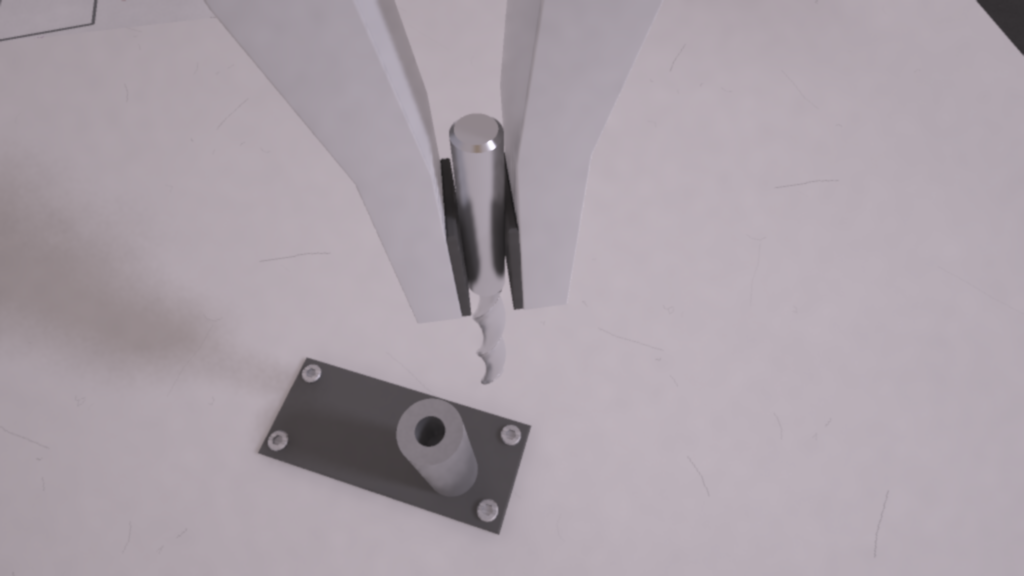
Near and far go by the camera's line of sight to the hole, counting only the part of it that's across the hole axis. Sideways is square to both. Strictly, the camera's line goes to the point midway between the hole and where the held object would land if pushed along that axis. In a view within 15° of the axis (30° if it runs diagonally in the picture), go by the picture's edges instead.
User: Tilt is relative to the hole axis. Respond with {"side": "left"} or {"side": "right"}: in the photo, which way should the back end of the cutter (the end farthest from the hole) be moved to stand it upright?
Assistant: {"side": "left"}
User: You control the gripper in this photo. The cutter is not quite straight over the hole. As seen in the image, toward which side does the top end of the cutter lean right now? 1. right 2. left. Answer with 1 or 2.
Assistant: 1
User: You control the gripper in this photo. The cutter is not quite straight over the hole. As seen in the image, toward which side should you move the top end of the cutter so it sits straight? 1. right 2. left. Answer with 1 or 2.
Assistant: 2
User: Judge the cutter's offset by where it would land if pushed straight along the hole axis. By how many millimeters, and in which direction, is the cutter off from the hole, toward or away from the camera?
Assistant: 4 mm away from the camera
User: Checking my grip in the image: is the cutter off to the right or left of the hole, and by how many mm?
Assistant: Right, 18 mm
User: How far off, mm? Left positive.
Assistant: -18 mm
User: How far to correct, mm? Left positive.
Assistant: 18 mm
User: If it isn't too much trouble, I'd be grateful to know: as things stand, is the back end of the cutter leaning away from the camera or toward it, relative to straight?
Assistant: Away
